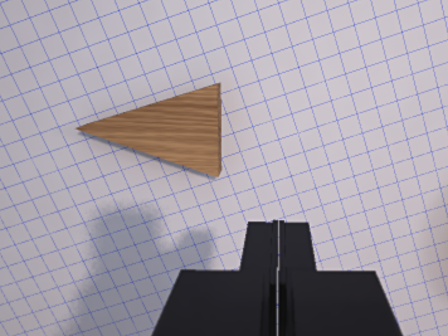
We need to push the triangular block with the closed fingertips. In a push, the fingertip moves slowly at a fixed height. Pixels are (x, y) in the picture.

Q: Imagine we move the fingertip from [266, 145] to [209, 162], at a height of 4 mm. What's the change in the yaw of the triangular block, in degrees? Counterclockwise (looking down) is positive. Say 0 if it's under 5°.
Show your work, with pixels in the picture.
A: In the picture, it goes mostly left.
The center of mass is at [173, 128].
The push's line passes below the center of mass.
Pushing left, below the center of mass, turns it clockwise.
Answer: -16
